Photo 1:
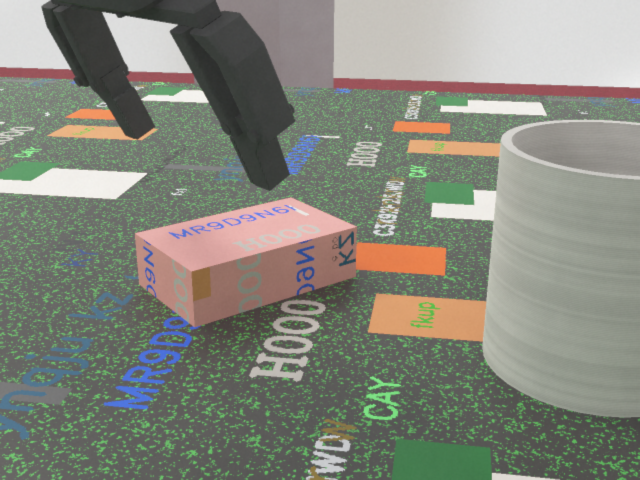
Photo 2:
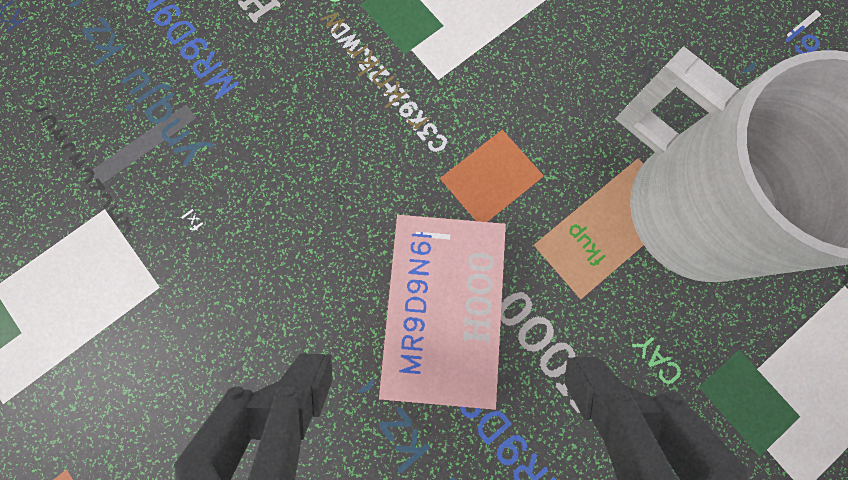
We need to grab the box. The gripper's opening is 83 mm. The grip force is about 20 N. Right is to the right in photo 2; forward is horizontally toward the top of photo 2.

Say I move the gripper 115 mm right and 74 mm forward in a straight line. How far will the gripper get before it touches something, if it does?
About 76 mm
